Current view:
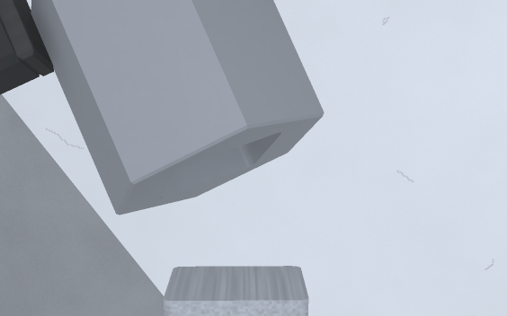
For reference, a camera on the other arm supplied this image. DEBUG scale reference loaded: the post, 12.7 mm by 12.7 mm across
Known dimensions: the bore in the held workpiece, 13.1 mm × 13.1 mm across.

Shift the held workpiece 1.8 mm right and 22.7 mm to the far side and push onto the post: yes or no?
No. That move goes the wrong way. Tilt the held workpiece's rear end 23 degrees right and 19 degrees to the near side, pivoting on its leading end. Roll it 20 degrees clockwise, as seen from its rear end. Move the held workpiece 1.8 mm right and 22.7 mm to the near side. Then push it straight on.
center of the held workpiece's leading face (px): (218, 167)
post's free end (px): (236, 282)
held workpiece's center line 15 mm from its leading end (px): (167, 51)
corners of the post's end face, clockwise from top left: (173, 266), (300, 265), (309, 300), (162, 300)
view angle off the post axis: 75 degrees
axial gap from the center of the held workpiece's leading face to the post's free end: 7.9 mm
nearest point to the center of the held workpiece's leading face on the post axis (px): (236, 198)
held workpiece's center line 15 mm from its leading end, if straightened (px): (216, 33)
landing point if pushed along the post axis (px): (219, 234)
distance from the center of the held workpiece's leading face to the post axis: 22.8 mm
